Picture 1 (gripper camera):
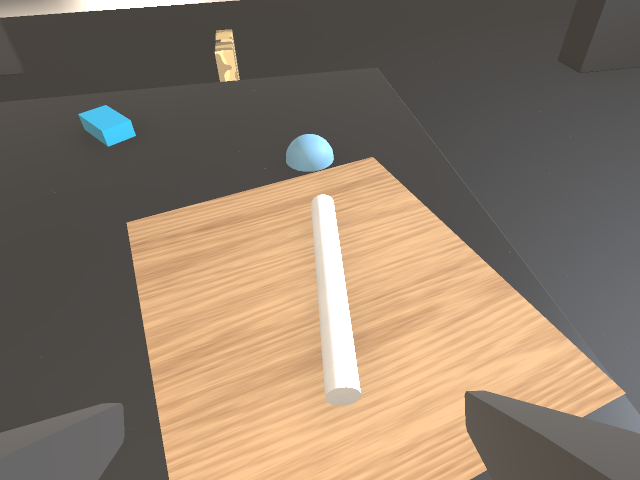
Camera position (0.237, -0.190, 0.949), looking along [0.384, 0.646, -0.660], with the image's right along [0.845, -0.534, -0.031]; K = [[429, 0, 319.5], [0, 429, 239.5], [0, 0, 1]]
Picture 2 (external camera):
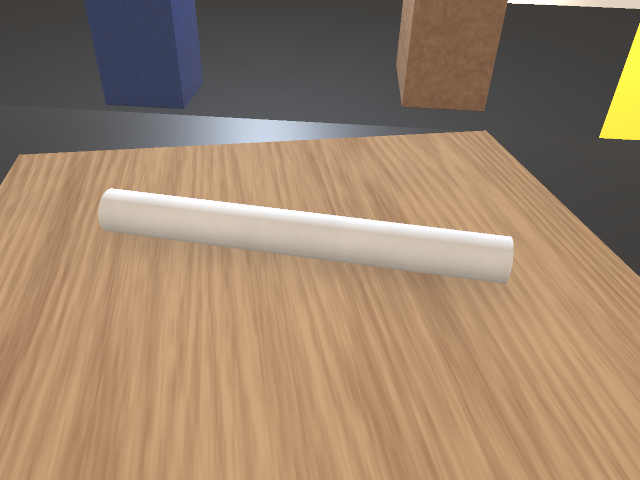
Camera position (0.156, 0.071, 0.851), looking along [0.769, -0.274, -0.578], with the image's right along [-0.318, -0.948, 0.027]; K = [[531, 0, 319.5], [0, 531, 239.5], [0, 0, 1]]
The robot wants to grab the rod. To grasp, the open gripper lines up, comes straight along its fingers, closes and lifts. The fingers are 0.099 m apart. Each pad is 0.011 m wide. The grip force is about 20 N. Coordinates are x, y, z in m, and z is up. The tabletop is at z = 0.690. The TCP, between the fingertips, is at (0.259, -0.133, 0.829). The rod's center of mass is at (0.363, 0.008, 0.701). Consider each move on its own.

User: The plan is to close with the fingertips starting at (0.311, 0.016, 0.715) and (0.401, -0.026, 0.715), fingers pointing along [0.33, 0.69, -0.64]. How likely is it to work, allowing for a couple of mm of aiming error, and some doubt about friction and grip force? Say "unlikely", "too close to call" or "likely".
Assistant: unlikely

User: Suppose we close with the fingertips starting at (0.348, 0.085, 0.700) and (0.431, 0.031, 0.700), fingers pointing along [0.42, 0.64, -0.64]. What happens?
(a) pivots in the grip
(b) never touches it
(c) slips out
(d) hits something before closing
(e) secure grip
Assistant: e

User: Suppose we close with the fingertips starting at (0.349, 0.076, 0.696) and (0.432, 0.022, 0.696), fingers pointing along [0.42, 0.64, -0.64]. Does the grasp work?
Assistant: Yes

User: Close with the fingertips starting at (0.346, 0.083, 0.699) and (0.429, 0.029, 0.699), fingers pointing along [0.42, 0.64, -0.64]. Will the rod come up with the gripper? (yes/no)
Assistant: yes

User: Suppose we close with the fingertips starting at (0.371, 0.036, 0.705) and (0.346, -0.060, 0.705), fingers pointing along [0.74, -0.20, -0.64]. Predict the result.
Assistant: A finger hits the rod on the way in.

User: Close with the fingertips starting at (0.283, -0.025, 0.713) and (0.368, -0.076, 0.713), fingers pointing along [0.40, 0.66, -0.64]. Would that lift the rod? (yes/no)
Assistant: no

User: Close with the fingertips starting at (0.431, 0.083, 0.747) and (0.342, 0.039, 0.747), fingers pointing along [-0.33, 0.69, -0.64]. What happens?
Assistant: The fingers miss it, and close on air.

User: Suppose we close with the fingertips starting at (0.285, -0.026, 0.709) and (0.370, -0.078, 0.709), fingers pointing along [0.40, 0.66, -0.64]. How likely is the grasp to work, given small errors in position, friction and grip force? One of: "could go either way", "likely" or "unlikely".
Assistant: could go either way

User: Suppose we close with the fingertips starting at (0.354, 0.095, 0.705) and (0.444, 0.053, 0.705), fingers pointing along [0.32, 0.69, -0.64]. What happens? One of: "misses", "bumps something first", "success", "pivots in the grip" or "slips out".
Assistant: success
